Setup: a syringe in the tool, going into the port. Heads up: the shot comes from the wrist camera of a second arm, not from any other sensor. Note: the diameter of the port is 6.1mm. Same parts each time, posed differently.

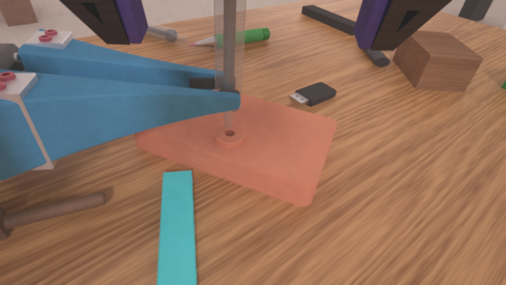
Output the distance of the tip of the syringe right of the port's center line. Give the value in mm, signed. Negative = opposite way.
-1
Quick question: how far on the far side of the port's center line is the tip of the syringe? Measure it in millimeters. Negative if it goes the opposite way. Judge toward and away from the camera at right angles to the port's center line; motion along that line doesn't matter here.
0
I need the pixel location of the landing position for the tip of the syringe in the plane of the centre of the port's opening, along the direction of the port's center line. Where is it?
[227, 133]

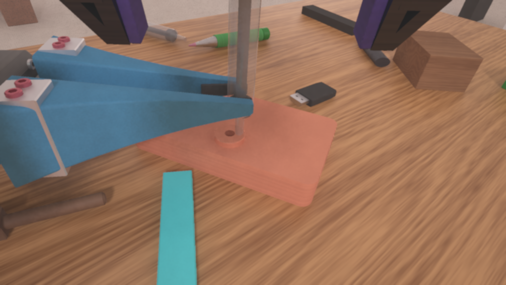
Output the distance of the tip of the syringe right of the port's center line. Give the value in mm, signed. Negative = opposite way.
5
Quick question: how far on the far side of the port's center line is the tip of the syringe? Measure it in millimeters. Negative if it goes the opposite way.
-3
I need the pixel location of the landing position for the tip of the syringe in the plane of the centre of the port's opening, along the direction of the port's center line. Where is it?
[238, 136]

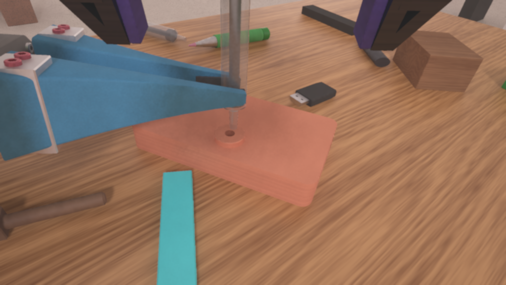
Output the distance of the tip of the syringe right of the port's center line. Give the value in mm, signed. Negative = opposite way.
2
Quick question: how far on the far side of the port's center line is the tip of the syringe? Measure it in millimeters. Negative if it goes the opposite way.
2
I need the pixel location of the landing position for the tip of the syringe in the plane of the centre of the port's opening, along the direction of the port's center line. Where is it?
[233, 131]

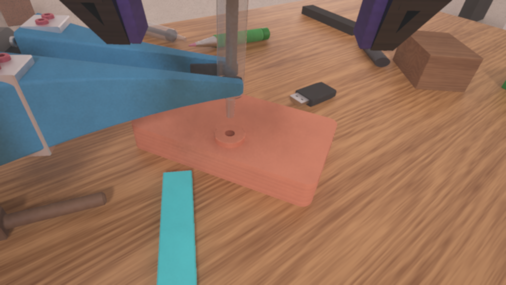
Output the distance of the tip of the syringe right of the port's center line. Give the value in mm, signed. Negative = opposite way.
0
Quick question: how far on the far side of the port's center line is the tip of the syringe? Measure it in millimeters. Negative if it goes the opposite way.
0
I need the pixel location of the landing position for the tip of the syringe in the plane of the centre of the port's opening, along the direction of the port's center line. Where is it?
[229, 133]

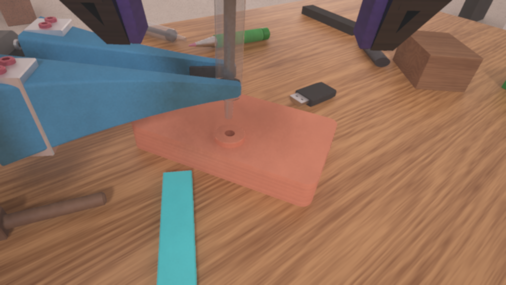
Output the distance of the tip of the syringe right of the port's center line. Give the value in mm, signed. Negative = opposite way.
-1
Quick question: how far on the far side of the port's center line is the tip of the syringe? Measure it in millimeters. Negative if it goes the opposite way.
3
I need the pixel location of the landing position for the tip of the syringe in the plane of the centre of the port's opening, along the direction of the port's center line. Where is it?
[228, 130]

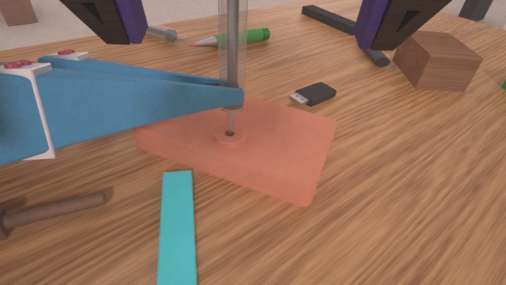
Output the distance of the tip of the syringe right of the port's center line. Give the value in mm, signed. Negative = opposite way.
1
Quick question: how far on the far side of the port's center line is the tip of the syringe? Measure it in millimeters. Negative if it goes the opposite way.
0
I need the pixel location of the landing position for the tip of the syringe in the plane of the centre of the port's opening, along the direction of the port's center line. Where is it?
[231, 132]

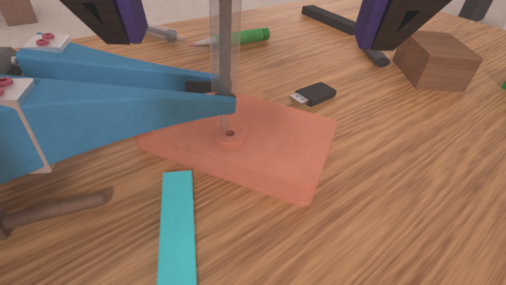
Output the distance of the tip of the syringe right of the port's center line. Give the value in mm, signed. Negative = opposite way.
-3
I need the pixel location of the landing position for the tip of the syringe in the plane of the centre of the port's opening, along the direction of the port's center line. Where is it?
[224, 133]
